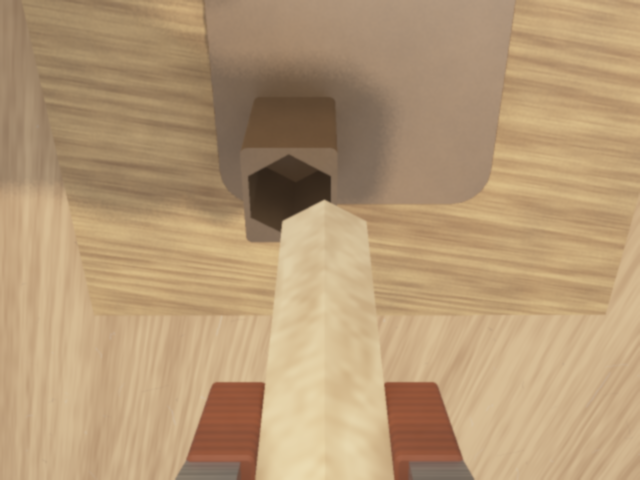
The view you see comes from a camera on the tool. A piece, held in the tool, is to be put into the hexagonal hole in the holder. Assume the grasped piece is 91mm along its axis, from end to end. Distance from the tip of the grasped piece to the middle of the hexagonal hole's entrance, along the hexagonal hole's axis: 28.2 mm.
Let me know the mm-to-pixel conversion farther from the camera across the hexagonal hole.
3.3
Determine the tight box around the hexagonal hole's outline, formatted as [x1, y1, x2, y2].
[248, 156, 330, 235]
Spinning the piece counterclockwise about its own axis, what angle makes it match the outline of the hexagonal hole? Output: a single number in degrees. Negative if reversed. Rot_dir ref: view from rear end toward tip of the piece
0
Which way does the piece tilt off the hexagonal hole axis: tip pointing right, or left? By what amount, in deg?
0°
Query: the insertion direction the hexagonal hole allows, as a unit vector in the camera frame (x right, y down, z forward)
[0.00, -0.52, 0.85]
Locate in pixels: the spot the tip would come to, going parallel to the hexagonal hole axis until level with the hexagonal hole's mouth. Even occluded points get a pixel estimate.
(324, 186)
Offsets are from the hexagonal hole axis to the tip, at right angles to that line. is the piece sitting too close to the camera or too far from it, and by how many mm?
too close to the camera, 3.9 mm
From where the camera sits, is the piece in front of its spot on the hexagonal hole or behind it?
in front
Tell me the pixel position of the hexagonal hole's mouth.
(290, 197)
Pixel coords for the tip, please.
(324, 241)
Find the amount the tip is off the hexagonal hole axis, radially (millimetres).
9.9 mm
